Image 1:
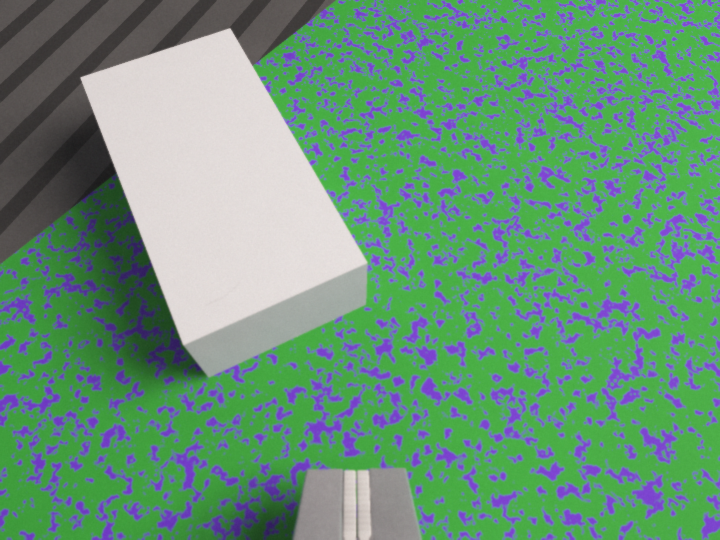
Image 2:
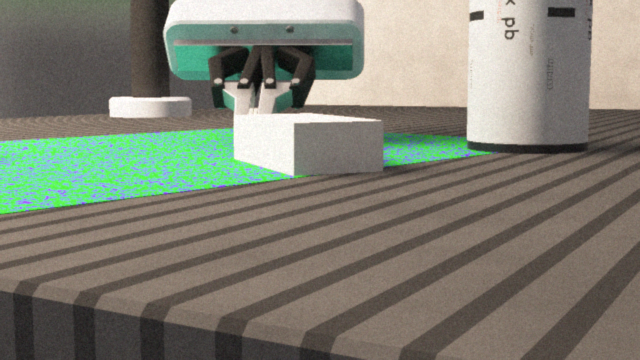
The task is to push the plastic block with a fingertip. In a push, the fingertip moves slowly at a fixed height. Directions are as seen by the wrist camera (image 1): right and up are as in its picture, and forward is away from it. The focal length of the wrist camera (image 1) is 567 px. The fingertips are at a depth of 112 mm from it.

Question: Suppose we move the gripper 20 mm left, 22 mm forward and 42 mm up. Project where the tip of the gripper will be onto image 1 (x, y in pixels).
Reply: [273, 277]

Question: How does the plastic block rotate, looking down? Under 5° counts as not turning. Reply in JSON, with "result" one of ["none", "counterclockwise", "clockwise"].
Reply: {"result": "none"}
